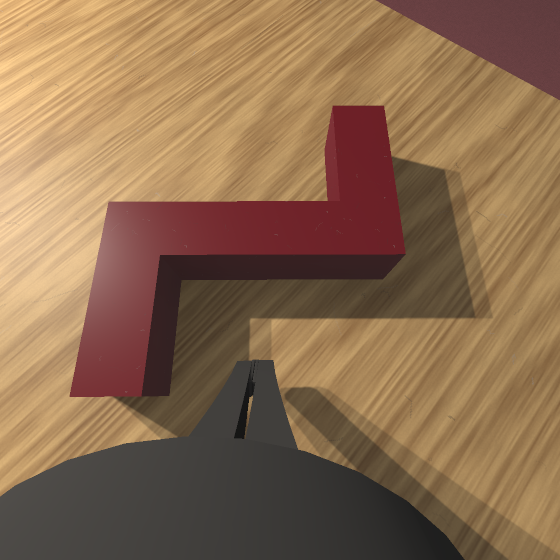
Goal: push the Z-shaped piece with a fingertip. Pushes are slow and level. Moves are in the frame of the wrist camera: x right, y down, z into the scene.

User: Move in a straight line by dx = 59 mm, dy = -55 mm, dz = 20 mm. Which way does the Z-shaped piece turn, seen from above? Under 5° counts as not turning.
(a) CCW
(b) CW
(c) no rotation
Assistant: a

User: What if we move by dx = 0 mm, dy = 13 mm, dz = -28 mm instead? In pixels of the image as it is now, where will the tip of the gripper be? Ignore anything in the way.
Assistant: [249, 423]

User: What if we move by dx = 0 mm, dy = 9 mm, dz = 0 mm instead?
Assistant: [255, 385]

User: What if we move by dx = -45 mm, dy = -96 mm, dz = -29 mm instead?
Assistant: [121, 113]
